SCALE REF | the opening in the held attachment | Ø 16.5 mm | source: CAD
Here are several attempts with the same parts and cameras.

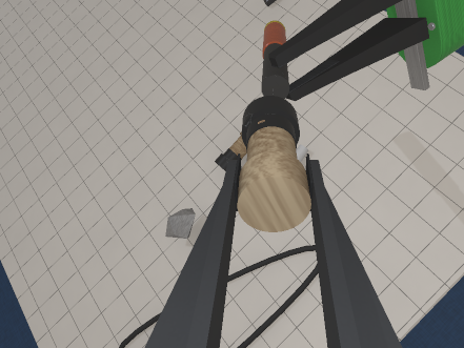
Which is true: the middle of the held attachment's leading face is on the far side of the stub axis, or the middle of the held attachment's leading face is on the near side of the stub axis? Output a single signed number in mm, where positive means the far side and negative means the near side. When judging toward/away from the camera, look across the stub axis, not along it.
1.2
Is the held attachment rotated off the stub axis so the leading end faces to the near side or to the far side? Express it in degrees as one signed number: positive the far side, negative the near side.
-2
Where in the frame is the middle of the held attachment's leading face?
(270, 120)

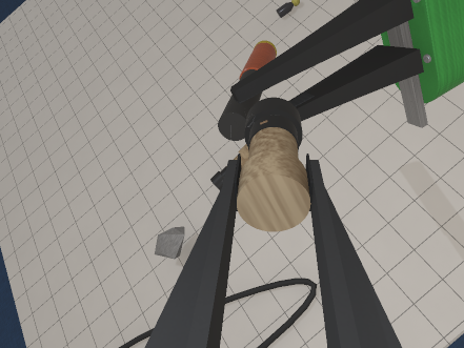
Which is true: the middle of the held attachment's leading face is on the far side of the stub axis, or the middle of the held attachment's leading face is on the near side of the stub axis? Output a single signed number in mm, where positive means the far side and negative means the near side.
-11.3
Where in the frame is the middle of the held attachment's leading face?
(273, 122)

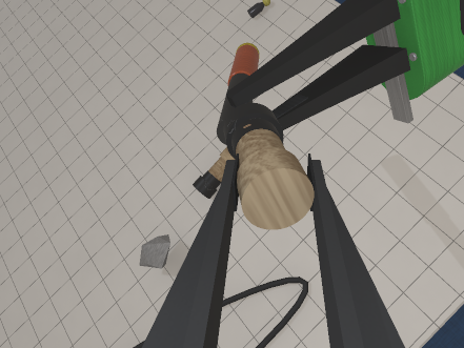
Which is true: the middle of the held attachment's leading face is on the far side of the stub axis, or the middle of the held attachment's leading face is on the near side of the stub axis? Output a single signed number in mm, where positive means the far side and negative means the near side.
-5.8
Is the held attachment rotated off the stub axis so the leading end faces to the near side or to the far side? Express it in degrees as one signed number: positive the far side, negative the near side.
6
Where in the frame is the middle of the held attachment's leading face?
(250, 128)

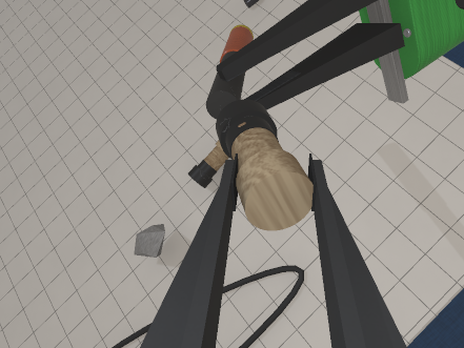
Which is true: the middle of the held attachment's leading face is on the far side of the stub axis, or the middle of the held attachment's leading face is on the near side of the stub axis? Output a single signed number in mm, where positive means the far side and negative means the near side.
3.2
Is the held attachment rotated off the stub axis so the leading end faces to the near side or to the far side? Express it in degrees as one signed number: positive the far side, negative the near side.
5
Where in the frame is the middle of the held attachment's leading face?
(243, 124)

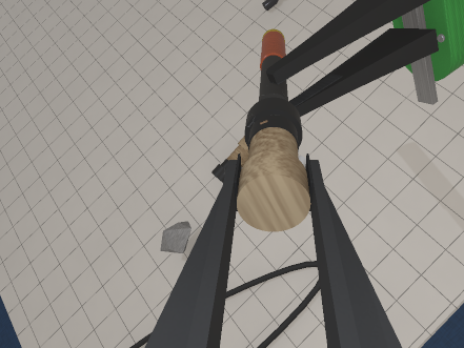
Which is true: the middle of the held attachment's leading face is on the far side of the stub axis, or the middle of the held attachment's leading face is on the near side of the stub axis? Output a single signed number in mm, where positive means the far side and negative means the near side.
0.0
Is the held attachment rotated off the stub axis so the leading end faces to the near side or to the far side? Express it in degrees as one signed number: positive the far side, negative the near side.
0
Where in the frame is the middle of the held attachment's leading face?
(273, 122)

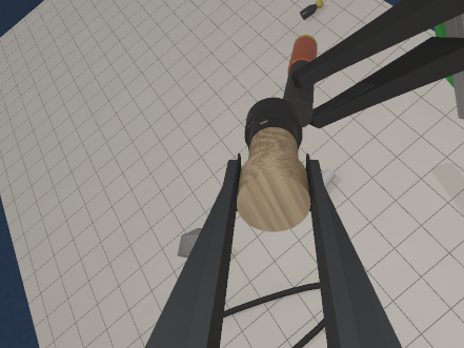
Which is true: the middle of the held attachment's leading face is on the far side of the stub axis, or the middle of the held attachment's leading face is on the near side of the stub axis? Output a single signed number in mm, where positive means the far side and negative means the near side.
5.4
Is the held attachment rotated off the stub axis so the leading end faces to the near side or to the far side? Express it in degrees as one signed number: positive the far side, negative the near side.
-1
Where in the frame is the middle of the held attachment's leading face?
(273, 122)
